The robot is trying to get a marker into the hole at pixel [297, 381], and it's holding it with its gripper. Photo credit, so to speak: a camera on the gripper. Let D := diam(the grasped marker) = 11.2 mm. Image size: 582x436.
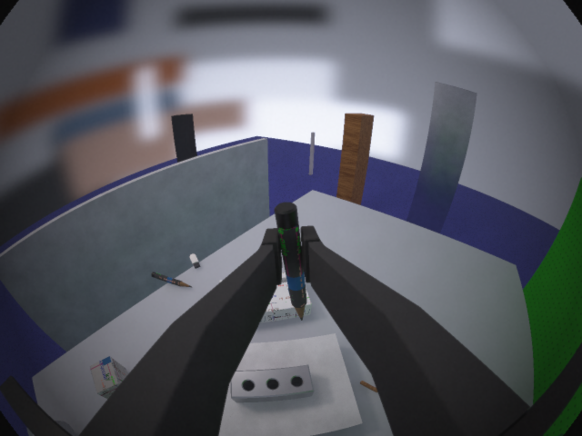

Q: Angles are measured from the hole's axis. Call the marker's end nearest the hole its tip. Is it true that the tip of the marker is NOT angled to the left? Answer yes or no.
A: yes
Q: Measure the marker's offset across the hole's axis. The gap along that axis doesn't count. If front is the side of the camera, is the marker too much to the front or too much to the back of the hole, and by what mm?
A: Too much to the back, 29 mm.
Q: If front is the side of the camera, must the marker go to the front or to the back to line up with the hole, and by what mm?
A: To the front, 29 mm.
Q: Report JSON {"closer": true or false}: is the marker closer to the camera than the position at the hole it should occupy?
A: {"closer": false}
